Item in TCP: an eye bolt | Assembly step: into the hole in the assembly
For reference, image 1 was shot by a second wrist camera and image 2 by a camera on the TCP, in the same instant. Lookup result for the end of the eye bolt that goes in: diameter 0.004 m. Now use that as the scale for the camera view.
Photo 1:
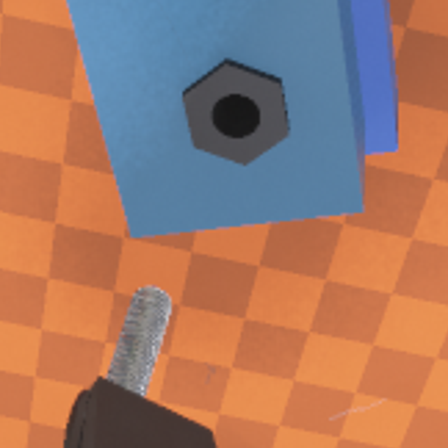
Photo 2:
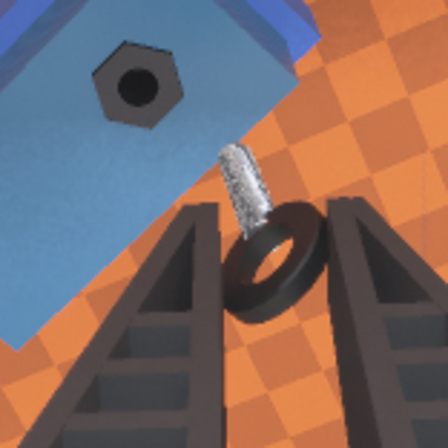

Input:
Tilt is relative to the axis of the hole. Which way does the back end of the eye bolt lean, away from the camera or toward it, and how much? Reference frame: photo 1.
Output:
Away from the camera, 3 degrees.

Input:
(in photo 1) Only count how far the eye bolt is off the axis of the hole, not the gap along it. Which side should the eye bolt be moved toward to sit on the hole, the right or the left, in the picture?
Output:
right

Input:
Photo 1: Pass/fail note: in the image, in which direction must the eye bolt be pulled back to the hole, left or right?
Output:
Right

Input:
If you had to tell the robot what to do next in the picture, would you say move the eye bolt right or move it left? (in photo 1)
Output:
I'd say move it right.

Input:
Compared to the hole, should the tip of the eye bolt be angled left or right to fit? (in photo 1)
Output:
Left.

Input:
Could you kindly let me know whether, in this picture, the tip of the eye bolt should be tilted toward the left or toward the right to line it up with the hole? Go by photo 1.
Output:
The tip should be tilted toward the left.

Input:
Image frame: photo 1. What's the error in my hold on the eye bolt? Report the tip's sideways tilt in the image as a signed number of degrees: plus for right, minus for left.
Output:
5°

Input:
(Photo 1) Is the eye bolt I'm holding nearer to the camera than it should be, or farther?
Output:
It's farther than it should be.
